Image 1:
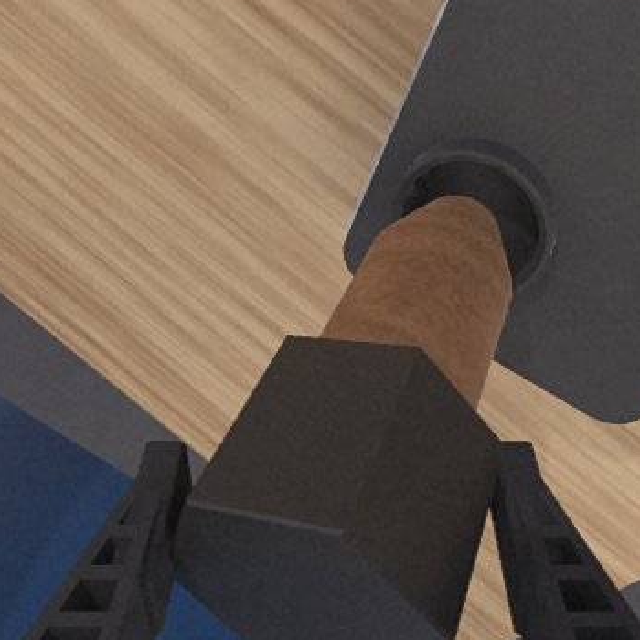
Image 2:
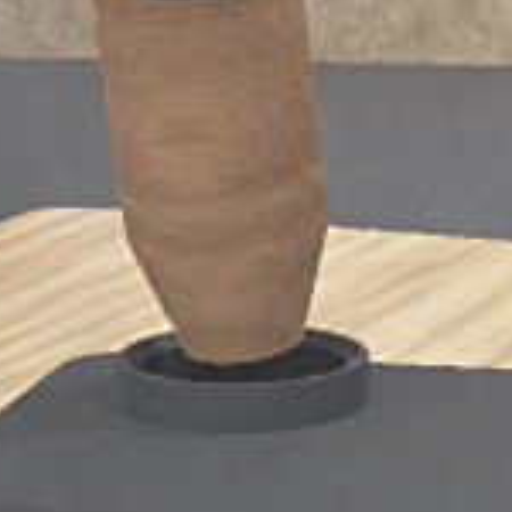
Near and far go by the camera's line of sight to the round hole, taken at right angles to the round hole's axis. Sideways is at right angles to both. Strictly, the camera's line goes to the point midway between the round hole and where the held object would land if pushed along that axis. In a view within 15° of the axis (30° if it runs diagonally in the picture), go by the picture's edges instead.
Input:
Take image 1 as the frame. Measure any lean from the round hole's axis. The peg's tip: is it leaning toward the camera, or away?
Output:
toward
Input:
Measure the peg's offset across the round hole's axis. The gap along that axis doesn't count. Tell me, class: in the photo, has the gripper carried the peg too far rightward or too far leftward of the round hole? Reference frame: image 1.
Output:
It has carried it too far leftward.
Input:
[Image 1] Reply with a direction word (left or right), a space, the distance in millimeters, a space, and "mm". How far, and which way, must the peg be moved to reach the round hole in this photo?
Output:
right 1 mm
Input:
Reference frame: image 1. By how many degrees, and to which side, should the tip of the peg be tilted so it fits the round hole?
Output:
6° to the right
